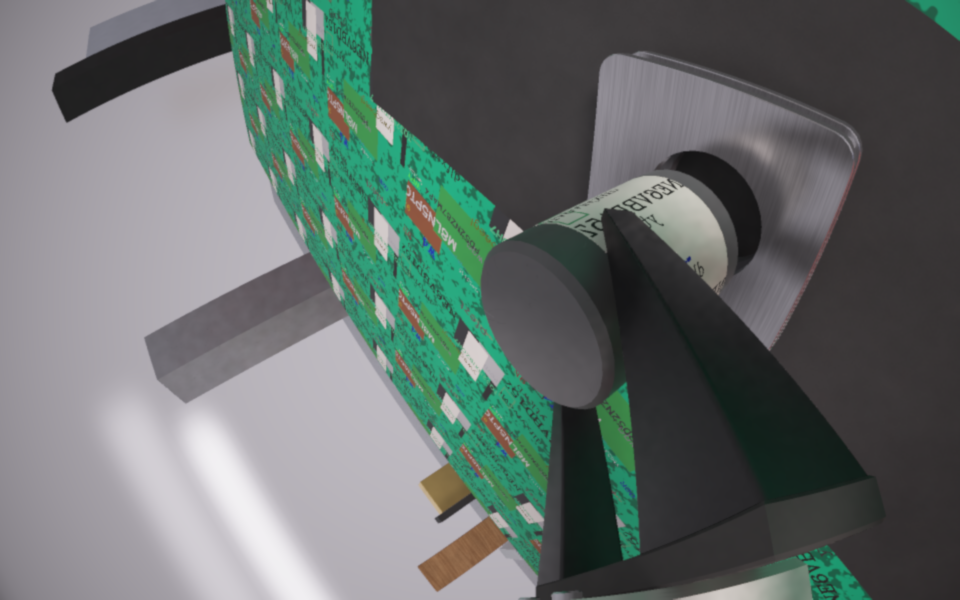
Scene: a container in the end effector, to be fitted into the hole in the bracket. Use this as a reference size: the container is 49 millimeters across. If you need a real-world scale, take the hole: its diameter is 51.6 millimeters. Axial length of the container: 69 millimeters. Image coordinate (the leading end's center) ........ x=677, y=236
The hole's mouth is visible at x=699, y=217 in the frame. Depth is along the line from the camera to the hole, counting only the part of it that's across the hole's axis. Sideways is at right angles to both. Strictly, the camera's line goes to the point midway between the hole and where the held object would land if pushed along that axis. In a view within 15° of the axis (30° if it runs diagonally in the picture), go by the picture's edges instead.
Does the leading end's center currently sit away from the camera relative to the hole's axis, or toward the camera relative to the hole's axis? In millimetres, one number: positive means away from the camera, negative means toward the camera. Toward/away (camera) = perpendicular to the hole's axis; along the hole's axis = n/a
0
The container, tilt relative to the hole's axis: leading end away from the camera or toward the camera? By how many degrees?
0°
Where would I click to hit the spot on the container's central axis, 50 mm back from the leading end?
x=584, y=300
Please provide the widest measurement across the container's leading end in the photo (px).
129 px
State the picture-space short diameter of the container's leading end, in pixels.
98 px
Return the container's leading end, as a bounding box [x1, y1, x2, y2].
[626, 174, 734, 295]
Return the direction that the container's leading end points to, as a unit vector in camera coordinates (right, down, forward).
[0.79, -0.44, 0.44]
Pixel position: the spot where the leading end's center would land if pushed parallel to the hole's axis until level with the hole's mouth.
x=702, y=219
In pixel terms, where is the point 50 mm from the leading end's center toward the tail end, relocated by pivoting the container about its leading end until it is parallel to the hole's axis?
x=585, y=300
